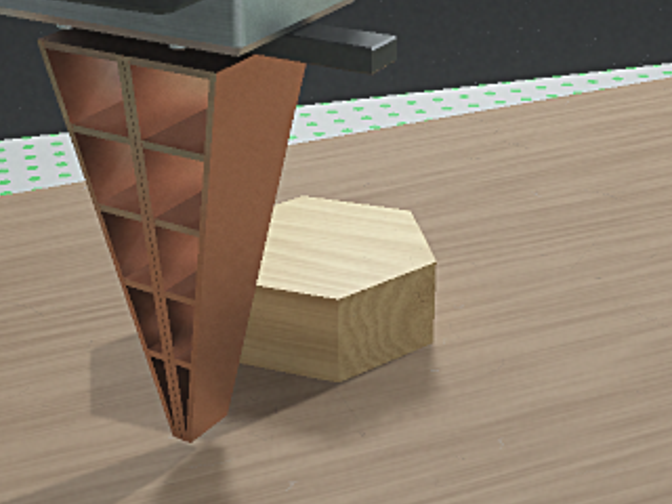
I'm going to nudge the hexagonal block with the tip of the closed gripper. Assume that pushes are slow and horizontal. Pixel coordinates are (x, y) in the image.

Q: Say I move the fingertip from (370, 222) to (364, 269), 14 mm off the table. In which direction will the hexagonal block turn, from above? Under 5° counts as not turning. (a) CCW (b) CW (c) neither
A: b

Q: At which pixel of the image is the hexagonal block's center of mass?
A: (319, 283)

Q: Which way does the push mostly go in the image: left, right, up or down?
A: down
